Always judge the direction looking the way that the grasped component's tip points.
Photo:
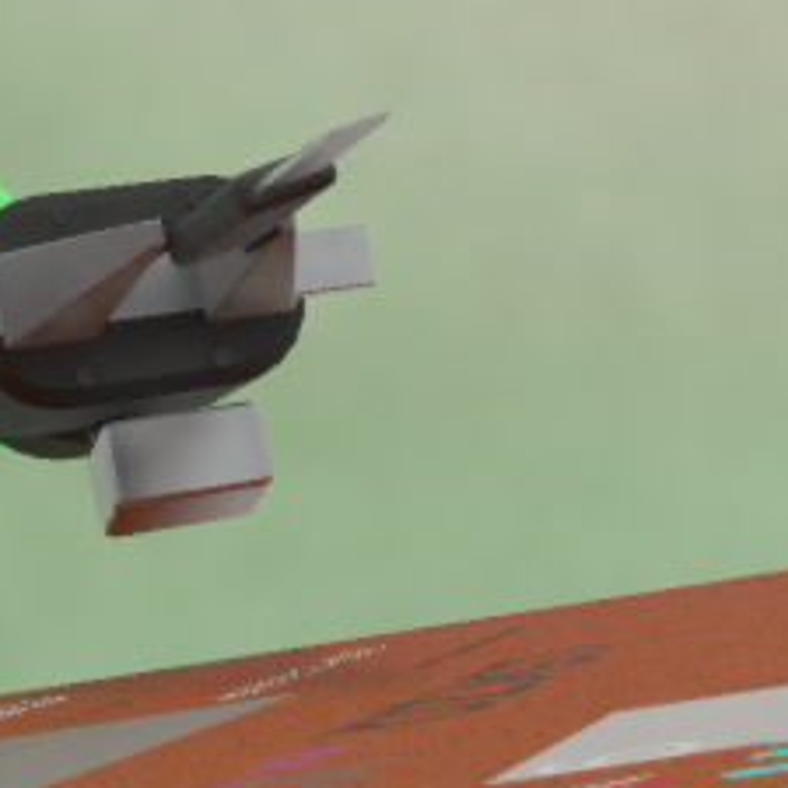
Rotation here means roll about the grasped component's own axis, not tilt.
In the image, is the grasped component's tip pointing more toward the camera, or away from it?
toward

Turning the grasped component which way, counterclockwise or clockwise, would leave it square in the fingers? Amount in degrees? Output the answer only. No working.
counterclockwise, 13.4°
